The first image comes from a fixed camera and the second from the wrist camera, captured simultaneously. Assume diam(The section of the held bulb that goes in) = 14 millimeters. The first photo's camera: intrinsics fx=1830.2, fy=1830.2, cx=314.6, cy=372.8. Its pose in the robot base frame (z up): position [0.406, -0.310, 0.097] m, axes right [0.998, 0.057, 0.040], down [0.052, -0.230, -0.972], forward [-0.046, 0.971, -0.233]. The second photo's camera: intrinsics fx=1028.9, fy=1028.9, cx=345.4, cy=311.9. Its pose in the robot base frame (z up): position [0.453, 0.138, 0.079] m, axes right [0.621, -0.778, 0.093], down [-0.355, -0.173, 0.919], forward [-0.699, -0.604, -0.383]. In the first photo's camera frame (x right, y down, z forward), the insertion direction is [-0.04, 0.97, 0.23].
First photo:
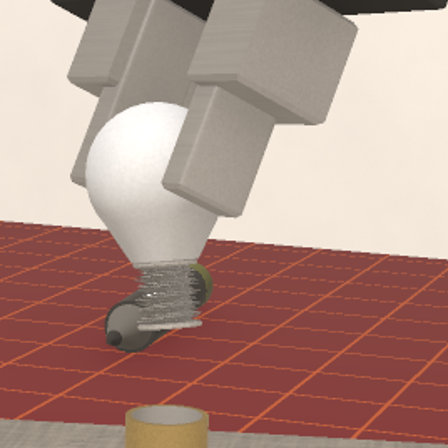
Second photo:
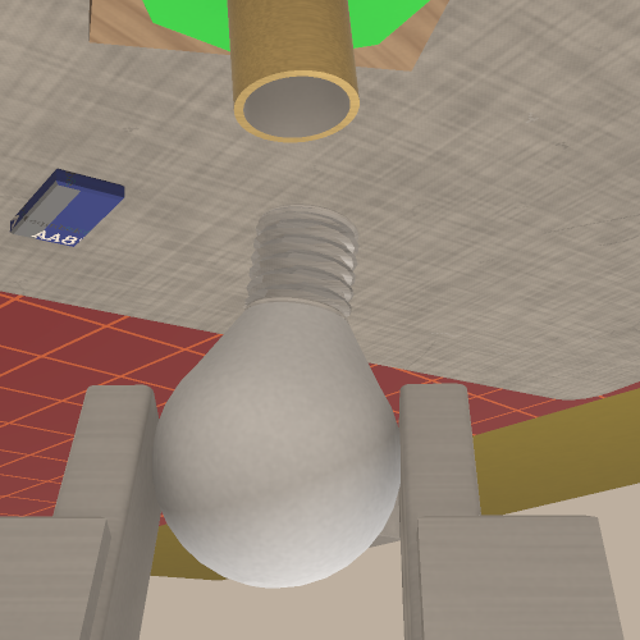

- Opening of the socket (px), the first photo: [167, 415]
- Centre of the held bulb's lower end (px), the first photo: [170, 327]
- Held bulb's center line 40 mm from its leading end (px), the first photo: [155, 135]
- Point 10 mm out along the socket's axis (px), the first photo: [168, 368]
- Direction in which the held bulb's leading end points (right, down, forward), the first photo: [0.07, 0.99, 0.07]
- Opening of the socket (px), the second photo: [297, 108]
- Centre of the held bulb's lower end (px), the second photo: [308, 227]
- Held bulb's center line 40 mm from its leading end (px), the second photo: [269, 528]
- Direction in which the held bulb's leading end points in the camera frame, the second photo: [0.10, -0.92, 0.39]
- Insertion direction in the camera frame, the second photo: [-0.09, -0.92, 0.38]
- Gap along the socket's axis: 19 mm
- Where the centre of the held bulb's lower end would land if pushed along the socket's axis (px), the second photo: [298, 107]
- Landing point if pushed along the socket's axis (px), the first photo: [168, 415]
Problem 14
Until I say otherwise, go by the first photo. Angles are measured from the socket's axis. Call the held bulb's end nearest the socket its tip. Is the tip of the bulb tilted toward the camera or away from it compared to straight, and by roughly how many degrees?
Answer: Toward the camera, 9.8°
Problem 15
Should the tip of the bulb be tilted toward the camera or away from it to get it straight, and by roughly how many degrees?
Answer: Away from the camera, 9.8°
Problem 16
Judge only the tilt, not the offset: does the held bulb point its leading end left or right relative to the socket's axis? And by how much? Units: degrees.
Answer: Right, 5.7°
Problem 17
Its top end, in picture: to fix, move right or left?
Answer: right
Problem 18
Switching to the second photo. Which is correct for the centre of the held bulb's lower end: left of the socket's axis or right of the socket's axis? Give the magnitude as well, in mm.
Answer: 0 mm
